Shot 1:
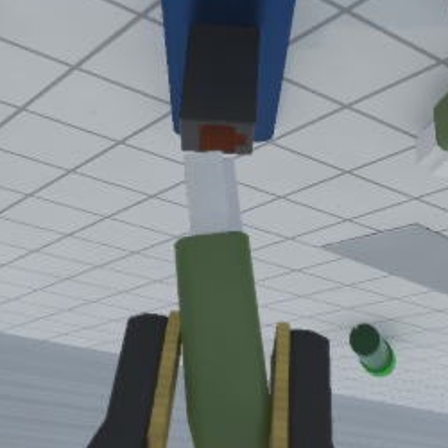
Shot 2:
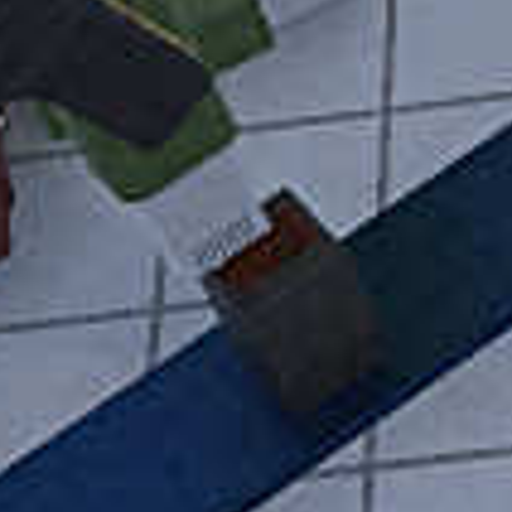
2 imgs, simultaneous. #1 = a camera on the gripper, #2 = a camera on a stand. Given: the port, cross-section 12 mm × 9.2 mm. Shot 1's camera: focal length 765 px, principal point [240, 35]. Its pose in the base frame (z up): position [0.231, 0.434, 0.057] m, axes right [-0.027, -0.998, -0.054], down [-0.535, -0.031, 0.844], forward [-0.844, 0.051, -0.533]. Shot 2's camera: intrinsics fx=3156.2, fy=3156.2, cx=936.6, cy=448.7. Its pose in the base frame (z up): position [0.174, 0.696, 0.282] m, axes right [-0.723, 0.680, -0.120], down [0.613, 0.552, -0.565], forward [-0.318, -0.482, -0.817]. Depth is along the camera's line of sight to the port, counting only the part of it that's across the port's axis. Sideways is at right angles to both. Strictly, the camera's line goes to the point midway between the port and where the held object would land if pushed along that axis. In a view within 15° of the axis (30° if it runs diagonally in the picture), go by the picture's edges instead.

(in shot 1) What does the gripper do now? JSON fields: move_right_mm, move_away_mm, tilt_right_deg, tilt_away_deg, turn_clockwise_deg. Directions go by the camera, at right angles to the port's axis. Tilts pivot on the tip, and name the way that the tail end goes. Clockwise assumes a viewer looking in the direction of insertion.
{"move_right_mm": 2.2, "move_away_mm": 5.2, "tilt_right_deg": -10, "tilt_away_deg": 1, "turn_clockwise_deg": 0}
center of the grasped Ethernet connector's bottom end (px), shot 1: [202, 165]
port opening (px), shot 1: [216, 138]
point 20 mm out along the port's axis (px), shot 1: [208, 242]
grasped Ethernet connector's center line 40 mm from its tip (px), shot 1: [227, 409]
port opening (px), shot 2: [265, 250]
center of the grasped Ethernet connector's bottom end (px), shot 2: [218, 244]
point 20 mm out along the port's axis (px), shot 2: [214, 142]
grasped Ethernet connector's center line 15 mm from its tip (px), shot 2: [166, 151]
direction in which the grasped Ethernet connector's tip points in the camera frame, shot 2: [0.23, 0.66, 0.72]
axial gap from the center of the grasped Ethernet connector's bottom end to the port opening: 0.77 cm
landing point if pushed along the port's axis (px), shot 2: [238, 284]
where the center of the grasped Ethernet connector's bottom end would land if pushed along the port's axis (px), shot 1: [206, 126]

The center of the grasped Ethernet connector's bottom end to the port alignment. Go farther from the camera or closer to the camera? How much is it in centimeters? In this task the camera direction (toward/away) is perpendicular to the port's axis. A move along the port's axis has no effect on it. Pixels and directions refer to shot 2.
farther, 0.32 cm

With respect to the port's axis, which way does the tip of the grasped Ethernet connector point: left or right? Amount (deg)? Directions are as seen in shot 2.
right, 3 deg
